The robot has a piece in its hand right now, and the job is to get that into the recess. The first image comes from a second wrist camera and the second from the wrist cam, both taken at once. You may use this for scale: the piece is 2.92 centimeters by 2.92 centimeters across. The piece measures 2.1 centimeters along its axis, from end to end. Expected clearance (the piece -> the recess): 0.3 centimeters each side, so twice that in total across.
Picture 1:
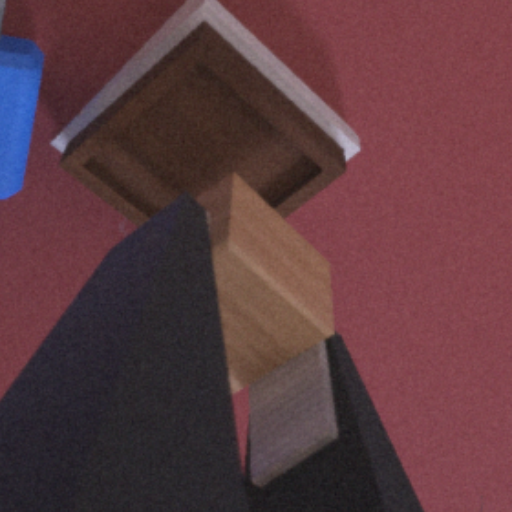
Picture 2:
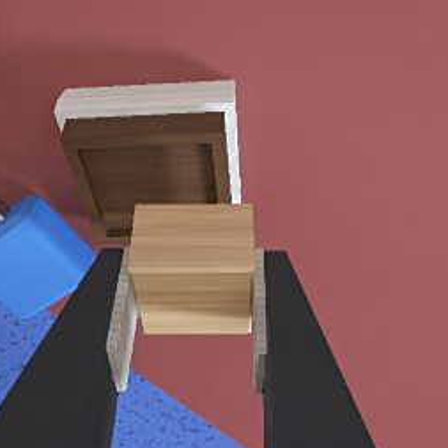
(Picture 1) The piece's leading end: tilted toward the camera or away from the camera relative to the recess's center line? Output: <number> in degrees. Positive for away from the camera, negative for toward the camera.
-1.6
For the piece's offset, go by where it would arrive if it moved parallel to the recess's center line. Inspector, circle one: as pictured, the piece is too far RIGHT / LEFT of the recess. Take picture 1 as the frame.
Right
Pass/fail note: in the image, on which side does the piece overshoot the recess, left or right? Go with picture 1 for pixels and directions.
Right
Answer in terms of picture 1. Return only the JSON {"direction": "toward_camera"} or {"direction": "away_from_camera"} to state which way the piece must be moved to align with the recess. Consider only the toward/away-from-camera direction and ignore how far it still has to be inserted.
{"direction": "toward_camera"}
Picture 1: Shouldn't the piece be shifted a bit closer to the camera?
Yes
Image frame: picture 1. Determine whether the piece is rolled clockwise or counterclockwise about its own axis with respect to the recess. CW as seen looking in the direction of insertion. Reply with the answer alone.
Clockwise
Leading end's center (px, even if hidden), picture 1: (227, 253)
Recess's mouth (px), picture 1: (203, 168)
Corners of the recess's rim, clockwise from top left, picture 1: (81, 165), (201, 60), (323, 170), (205, 262)
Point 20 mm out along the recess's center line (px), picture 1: (195, 227)
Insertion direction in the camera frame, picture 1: [-0.03, -0.49, 0.87]
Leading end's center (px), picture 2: (196, 238)
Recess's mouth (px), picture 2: (154, 194)
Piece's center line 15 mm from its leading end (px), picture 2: (194, 284)
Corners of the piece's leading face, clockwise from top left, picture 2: (139, 204), (248, 203), (245, 268), (150, 269)
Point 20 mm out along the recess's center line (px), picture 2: (147, 249)
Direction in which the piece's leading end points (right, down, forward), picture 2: [0.00, -0.78, 0.63]
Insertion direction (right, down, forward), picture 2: [0.02, -0.76, 0.65]
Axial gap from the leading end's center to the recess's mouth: 13.3 mm
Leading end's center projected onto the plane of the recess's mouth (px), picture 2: (198, 203)
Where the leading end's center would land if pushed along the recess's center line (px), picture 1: (230, 213)
